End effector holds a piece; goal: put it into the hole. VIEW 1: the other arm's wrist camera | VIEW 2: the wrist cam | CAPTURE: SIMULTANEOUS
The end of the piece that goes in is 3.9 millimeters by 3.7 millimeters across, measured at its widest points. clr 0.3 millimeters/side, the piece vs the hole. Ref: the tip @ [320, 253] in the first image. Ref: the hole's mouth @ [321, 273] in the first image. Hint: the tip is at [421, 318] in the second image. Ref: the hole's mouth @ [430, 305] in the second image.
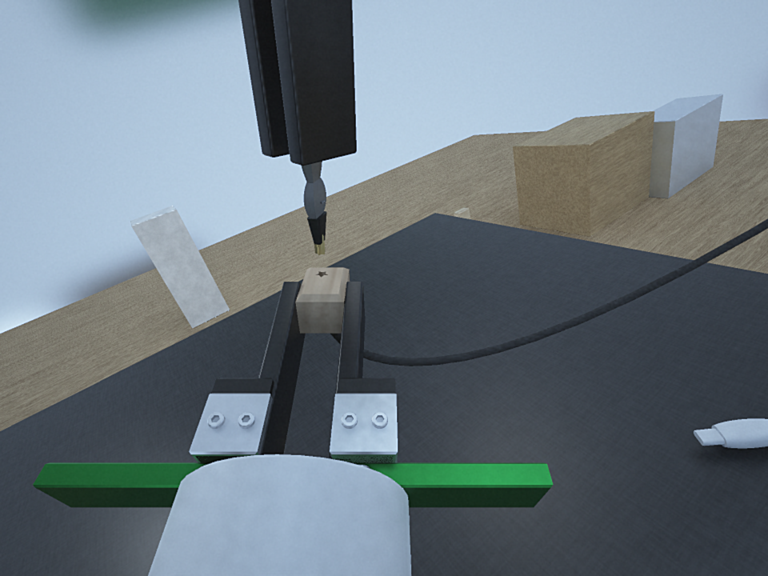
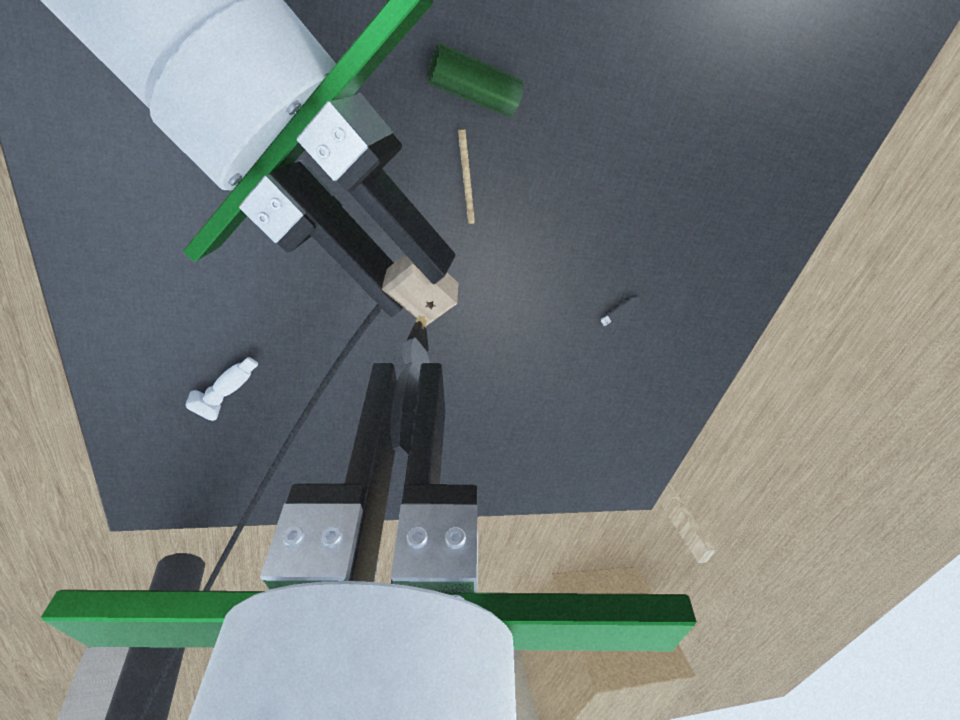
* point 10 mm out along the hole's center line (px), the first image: [319, 250]
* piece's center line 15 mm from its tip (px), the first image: [316, 214]
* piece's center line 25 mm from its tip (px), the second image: [414, 365]
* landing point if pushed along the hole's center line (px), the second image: [424, 302]
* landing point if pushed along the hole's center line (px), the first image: [322, 277]
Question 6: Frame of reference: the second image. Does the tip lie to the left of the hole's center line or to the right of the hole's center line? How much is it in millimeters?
2.5 mm left
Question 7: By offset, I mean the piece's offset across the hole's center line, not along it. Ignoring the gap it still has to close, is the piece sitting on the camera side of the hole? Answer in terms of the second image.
Yes
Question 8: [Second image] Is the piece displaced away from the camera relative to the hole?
No
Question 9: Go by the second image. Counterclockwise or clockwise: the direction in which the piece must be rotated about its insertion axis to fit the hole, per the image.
counterclockwise
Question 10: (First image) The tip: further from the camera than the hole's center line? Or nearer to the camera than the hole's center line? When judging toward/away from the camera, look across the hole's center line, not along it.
nearer
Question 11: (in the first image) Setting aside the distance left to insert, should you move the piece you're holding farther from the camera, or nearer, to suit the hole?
Farther
